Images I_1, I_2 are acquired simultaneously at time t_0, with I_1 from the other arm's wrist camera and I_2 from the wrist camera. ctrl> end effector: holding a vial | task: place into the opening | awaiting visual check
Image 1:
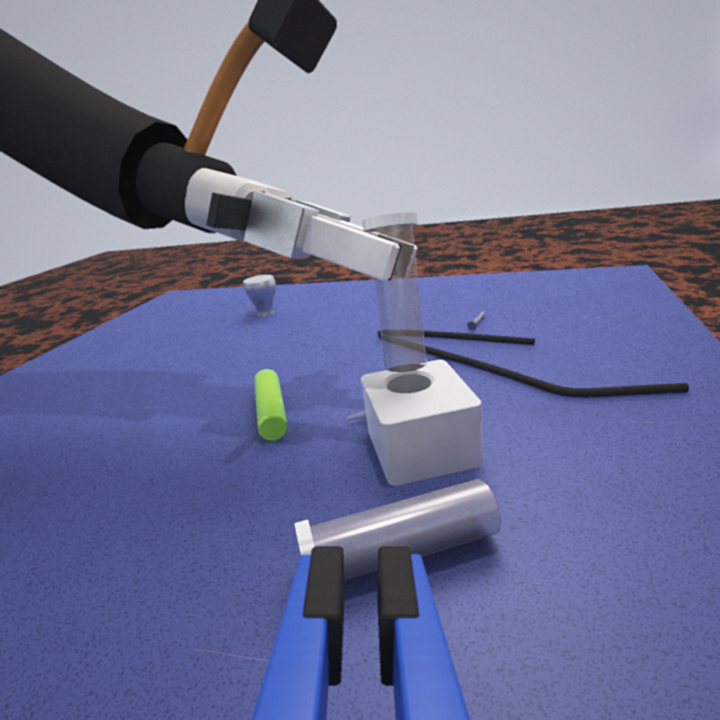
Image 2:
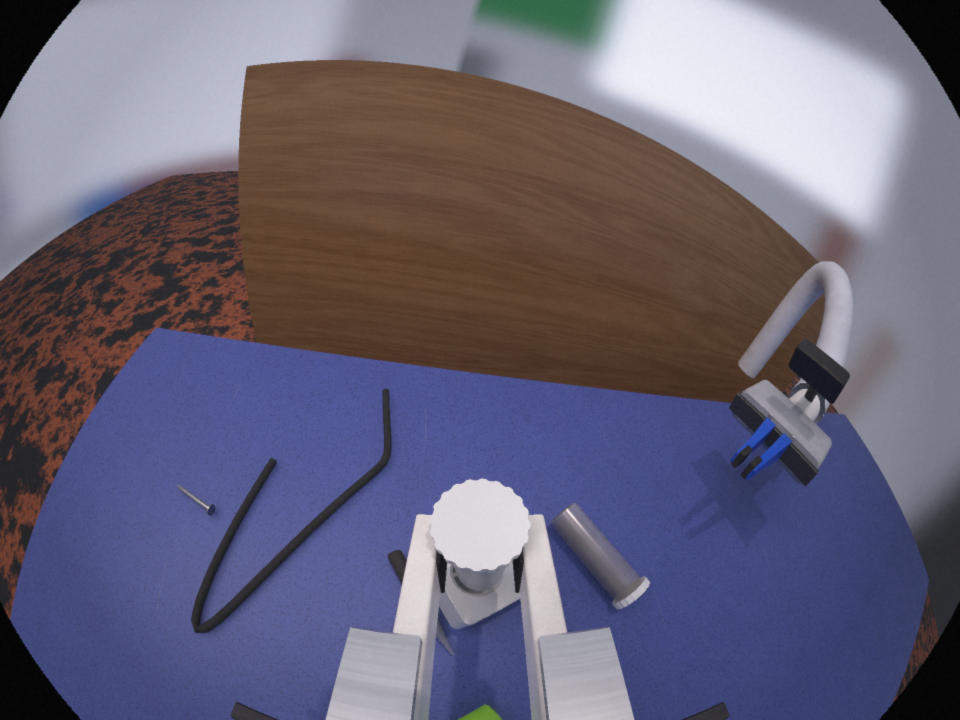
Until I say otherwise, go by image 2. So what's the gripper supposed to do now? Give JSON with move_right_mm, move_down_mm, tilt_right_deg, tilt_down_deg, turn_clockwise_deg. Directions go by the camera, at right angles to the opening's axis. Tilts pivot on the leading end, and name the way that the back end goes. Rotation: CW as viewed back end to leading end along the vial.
{"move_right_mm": 0.4, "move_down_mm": -1.1, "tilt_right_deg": 14, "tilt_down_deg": -5, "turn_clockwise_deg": 0}
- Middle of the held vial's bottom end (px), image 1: (406,367)
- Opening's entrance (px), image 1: (408,381)
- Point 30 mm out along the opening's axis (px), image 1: (404,338)
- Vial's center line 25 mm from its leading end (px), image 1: (401,329)
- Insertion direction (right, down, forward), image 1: [0.13, 0.90, 0.42]
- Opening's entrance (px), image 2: (477,571)
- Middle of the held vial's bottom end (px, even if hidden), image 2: (480,569)
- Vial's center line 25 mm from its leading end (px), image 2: (480,561)
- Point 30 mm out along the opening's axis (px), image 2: (489,558)
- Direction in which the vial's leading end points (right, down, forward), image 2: [0.00, 0.71, 0.70]
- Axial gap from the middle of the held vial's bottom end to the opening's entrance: 9.5 mm
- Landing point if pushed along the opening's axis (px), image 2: (476,572)
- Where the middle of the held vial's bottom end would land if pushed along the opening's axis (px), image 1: (407,380)
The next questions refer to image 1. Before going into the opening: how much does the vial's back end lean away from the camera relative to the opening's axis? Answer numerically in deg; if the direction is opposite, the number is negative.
14.5
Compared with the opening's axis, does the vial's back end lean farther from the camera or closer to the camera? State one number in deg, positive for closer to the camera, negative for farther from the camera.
-14.5
